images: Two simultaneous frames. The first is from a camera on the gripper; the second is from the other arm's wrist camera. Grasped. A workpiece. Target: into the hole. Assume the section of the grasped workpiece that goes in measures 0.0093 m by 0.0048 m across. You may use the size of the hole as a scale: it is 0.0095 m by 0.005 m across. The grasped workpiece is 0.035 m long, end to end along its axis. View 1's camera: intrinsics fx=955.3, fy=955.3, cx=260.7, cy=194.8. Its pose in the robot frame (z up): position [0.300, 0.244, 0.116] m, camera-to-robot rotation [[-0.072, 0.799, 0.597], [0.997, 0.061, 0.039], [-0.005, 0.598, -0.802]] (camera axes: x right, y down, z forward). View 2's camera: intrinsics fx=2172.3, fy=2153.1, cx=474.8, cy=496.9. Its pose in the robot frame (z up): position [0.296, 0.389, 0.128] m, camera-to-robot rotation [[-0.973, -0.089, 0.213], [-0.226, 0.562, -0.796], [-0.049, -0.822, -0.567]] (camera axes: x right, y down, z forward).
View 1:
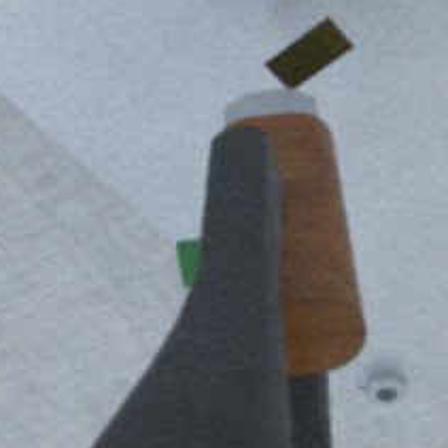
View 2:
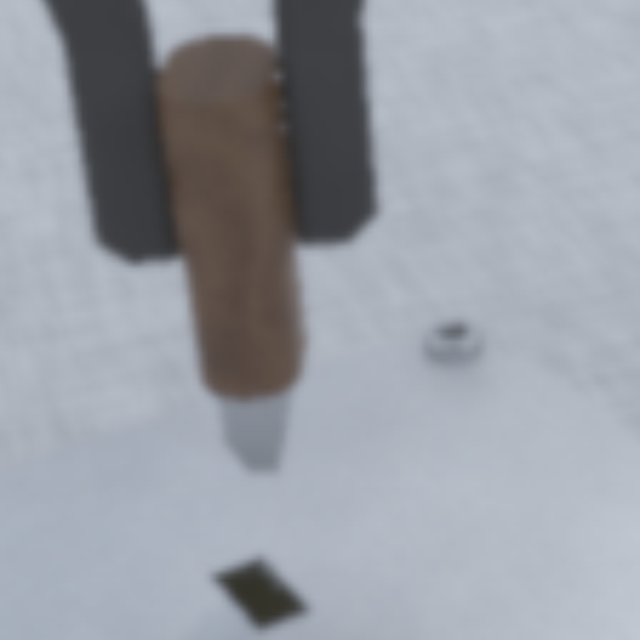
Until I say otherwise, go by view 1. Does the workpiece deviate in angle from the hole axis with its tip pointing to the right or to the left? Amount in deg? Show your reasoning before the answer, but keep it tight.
Tip at [270, 100]
30 mm back along its center line: [285, 292]
If it were straight, that would be at [271, 294]
The difference has a component of 14.6 px to the right
At about 12.49 px/mm, that's 14.6 / 12.49 = 1.2 mm
Its rear end leans asin(1.2 / 30) = 2° that way, so its tip points to the left
Answer: left, 2°
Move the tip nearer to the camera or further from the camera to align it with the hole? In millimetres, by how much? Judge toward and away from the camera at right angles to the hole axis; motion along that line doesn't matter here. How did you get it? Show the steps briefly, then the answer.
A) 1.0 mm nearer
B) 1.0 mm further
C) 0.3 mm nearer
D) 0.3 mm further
View 1: tip at [270, 100], hole at [308, 55]
View 2: tip at [267, 455], hole at [260, 593]
Let g be the gap along the axis, d the offset away from view 1's camera, and s the offset to the right in view 1
s ≈ -4.4 mm
In view 1 it looks 4.3 mm out along the axis: 0.48 g + 0.88 d + 0.04 s = 4.3
In view 2 it looks 11.3 mm out along the axis: 0.8 g + 0.16 d - 0.57 s = 11.3
Solving: g = 11.2 mm, d = -1.0 mm
Answer: B
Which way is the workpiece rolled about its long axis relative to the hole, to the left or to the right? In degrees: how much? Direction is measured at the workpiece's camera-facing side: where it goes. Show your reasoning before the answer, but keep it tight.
Across its tip, its midline runs from [247, 102] to [292, 97]
Matched to the hole, that would run from [253, 112] to [287, 87]
So it's rolled about 34° to the right
Answer: right, 34°
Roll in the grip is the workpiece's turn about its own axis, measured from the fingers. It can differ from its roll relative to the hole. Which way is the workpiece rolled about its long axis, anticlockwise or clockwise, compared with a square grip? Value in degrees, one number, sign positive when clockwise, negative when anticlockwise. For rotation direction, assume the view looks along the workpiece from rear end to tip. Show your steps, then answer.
Across its tip, its midline runs from [247, 102] to [292, 97]
Square in the fingers, that would run from [248, 105] to [292, 94]
So it's rolled about 10° clockwise
Answer: 10
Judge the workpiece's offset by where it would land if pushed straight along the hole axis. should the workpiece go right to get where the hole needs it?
yes
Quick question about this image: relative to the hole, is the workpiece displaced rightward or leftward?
It's displaced leftward.
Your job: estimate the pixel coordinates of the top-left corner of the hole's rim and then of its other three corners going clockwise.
[263, 64], [328, 15], [355, 46], [290, 93]
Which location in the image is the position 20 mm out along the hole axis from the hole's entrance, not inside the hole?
[315, 153]
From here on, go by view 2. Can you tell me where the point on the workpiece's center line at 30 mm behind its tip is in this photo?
[224, 131]
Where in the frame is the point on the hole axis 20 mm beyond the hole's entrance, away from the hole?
[233, 392]
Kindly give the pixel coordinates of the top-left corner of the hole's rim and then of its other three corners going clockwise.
[209, 575], [262, 555], [313, 611], [258, 632]
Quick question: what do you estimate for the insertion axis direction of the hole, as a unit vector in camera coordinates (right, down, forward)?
[0.05, 0.82, 0.57]
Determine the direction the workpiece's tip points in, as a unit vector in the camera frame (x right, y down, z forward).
[0.05, 0.80, 0.60]
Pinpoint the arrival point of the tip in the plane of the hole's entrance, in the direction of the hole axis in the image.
[280, 562]
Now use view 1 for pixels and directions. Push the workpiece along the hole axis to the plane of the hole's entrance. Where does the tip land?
[270, 49]
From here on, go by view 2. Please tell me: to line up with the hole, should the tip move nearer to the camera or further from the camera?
nearer
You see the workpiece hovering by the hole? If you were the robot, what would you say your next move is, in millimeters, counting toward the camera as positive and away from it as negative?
+4.0 mm
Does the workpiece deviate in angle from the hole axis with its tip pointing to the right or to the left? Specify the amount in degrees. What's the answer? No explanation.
0°
